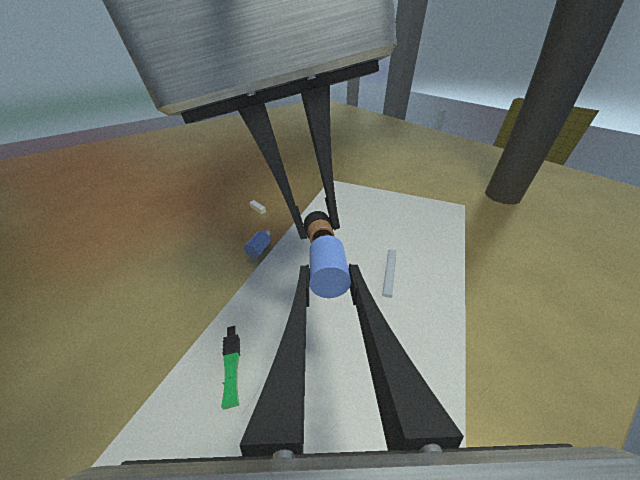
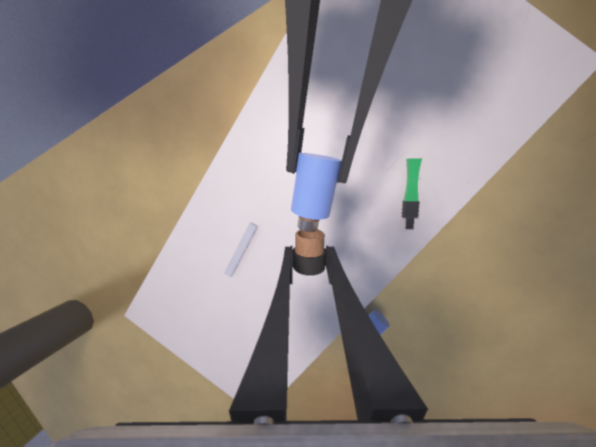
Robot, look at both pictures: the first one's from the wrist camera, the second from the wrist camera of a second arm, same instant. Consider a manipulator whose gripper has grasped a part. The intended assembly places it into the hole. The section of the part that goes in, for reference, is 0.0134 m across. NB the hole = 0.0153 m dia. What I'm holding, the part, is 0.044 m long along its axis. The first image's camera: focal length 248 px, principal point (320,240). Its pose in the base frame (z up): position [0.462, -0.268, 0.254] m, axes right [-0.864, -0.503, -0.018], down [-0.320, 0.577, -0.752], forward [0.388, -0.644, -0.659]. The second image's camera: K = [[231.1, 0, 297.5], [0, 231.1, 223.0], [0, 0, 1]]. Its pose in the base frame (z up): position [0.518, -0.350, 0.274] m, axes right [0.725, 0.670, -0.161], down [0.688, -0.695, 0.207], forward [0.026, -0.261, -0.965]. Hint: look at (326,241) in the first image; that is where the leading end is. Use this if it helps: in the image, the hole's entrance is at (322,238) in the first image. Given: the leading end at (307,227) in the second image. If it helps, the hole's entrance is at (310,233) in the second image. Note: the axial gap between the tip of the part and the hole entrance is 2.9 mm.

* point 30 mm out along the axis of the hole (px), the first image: (331,263)
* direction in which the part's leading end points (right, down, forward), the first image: [-0.03, -0.54, 0.84]
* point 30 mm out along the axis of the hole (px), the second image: (311,185)
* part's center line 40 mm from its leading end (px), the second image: (319,163)
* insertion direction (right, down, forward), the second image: [-0.01, 0.94, 0.35]
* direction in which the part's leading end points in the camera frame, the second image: [-0.16, 0.92, 0.37]
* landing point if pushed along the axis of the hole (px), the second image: (307,232)
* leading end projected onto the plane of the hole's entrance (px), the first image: (325,239)

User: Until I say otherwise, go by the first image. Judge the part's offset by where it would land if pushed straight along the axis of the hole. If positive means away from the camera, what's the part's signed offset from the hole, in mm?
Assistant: +2.1 mm

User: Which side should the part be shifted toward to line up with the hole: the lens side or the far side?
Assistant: the lens side
